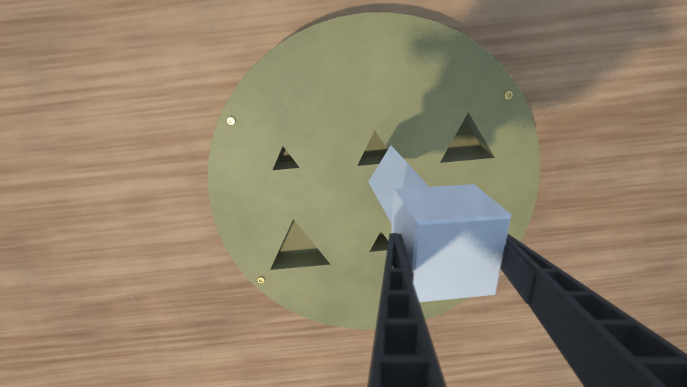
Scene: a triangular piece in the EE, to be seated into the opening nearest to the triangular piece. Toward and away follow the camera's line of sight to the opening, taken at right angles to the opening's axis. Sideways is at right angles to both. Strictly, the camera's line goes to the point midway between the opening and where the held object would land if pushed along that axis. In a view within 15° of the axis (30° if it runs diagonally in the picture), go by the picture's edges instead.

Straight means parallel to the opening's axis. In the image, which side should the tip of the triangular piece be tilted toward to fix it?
Right
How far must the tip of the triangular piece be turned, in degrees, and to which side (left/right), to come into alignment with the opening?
5 degrees, right
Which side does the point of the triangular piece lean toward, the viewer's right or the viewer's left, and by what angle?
The viewer's left, 5°
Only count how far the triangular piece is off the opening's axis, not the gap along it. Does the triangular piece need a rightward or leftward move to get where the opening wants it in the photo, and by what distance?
Leftward, 3 mm
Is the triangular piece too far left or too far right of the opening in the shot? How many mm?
Right, 3 mm
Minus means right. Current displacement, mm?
-3 mm
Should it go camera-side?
Yes.
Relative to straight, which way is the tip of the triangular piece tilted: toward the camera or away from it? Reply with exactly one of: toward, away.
toward
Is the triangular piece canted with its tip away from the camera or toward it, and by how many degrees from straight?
Tip toward the camera, 6°
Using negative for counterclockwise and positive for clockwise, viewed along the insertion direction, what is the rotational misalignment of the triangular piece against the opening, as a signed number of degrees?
+5°
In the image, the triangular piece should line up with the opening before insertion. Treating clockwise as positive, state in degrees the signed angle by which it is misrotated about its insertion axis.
+5°
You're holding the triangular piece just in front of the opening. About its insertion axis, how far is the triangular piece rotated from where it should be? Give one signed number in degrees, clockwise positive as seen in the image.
+5°
